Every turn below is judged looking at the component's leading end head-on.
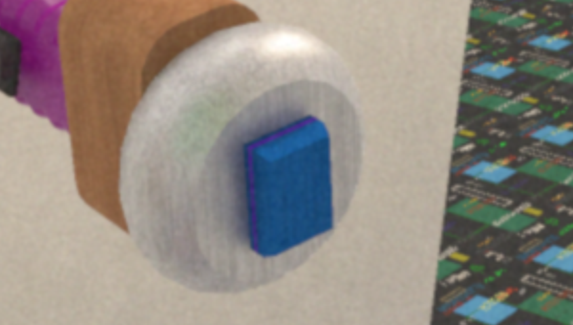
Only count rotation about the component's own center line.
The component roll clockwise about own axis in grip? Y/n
no
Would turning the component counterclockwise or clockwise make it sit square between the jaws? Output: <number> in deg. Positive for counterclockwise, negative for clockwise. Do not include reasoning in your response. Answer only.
-14
